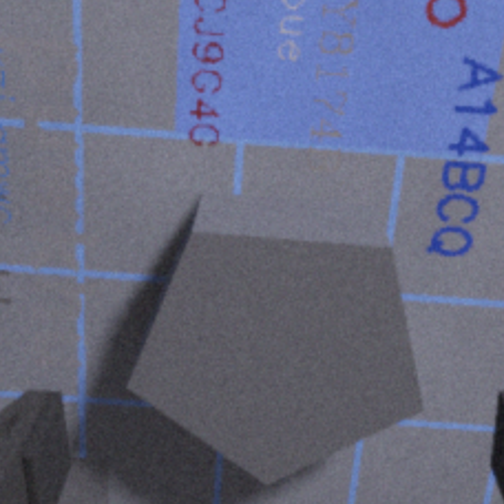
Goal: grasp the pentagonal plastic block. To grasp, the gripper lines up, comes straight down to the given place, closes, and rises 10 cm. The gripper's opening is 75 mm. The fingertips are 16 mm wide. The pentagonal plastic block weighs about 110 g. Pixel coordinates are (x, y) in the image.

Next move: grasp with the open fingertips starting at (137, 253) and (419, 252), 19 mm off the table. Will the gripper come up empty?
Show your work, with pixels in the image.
Way in: clear.
The fingers overlap it by 10 mm from their tips.
Width at the pads: 60 mm
Once gripped, the pads press on it about 20° from head-on.
Weight: about 110 g
Center of mass: (279, 329), 27 mm horizontally from the middle of where it's gripped
The pads can hold that.
Answer: No.
